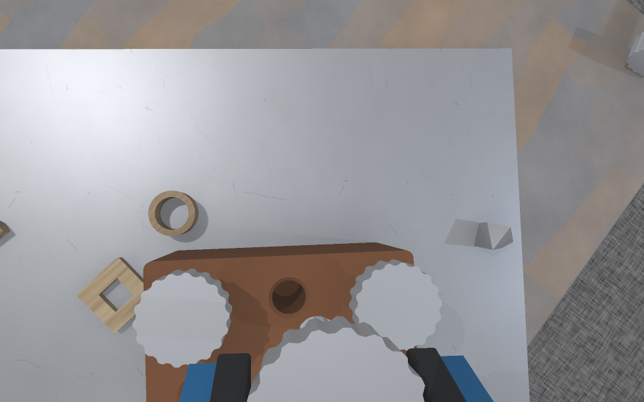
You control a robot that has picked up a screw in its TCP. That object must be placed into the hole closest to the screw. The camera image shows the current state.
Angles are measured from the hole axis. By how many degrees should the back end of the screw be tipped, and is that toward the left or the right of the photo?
3°, toward the right.
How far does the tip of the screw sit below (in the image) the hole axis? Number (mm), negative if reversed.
6
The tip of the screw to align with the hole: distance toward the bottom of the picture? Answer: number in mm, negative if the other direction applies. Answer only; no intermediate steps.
-6
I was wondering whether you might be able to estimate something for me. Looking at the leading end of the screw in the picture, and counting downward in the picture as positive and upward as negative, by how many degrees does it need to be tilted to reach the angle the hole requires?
-3°
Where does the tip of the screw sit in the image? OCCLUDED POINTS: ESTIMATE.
(317, 335)
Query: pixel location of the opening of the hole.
(289, 297)
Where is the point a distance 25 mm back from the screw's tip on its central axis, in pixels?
(320, 350)
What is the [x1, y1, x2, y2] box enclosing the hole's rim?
[272, 280, 305, 314]
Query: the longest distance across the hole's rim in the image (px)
34
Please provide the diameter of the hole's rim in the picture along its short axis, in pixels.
33
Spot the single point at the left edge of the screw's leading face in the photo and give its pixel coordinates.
(298, 336)
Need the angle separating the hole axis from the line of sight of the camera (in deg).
10
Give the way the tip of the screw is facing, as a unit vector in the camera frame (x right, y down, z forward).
[-0.06, 0.09, 0.99]
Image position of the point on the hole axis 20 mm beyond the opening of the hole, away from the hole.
(291, 305)
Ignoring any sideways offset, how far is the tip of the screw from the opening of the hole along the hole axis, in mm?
Unclear when looking along the axis: about 30 to 55 mm. A side view would settle it.
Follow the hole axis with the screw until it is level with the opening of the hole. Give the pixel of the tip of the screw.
(306, 309)
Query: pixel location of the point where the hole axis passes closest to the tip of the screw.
(294, 320)
